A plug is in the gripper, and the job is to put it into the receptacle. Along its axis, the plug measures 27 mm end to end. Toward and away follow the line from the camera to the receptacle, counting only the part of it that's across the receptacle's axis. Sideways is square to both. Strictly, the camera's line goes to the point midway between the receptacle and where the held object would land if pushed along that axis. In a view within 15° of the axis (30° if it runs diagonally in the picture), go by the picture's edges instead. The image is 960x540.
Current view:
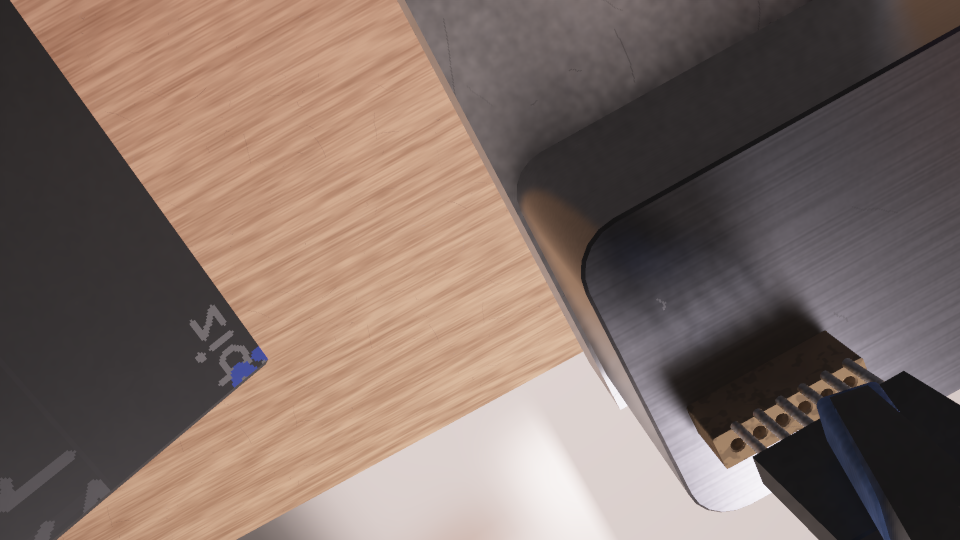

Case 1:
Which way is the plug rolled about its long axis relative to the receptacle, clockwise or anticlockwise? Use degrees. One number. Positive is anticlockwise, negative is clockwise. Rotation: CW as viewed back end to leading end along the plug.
-2
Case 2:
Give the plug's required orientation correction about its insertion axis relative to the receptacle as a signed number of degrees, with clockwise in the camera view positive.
-2°
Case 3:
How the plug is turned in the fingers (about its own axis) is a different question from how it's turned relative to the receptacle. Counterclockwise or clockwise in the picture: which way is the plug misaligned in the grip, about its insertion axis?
counterclockwise
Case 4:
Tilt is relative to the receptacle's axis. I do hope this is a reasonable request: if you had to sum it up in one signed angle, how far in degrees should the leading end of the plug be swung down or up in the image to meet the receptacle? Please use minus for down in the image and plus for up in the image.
+4°
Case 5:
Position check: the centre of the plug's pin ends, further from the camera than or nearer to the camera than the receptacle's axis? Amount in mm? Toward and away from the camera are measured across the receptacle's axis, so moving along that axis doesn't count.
Nearer, 3 mm
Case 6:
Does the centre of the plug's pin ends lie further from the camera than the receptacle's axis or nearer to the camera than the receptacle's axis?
Nearer
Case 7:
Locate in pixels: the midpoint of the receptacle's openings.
(793,414)
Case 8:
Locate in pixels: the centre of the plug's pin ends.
(791,394)
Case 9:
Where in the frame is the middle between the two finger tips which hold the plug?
(862,449)
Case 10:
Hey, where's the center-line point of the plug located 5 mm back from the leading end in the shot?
(812,411)
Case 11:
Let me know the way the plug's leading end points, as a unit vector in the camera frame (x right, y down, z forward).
[-0.23, -0.31, 0.92]
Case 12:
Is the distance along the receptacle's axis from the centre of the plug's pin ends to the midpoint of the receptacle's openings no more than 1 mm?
Yes
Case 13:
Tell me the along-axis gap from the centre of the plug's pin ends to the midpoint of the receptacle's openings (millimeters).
1 mm
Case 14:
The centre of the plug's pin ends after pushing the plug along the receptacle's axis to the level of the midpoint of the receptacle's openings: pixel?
(788,391)
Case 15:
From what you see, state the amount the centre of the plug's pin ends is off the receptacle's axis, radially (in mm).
4 mm
